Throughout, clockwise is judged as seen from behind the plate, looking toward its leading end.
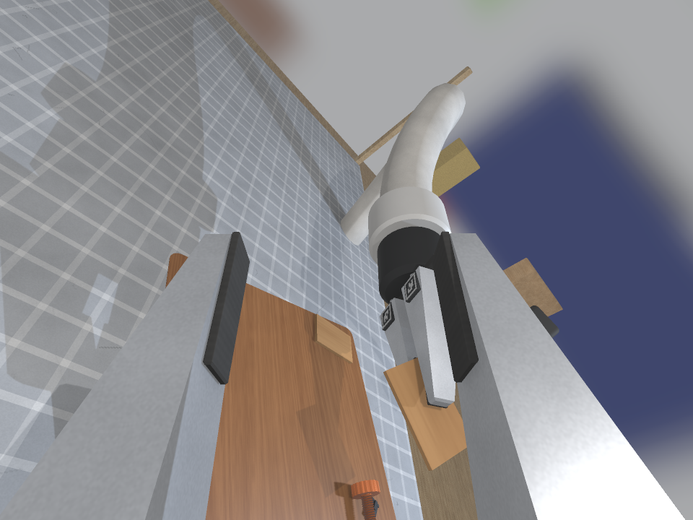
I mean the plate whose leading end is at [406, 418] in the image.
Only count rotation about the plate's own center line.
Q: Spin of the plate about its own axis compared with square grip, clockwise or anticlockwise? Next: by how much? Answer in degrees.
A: 8° anticlockwise
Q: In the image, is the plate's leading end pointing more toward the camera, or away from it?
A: Toward
